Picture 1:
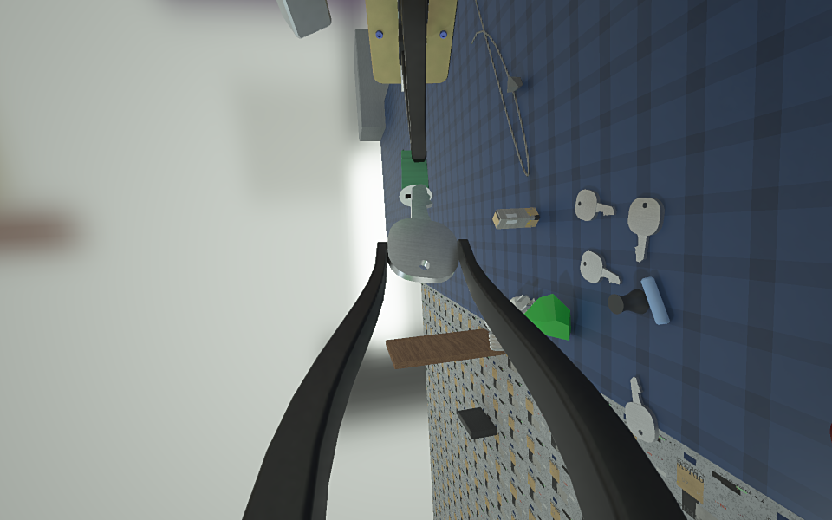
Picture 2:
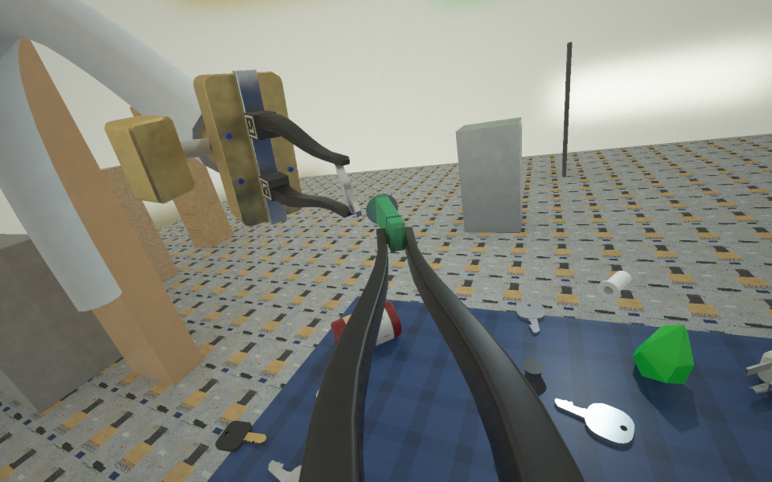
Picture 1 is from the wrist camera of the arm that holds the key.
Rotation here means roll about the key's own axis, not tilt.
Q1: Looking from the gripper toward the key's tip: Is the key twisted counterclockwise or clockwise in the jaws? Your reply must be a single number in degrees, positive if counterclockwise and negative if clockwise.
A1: -10.8

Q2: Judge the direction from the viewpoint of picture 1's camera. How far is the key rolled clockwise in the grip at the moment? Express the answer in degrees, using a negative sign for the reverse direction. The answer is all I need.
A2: 10.8
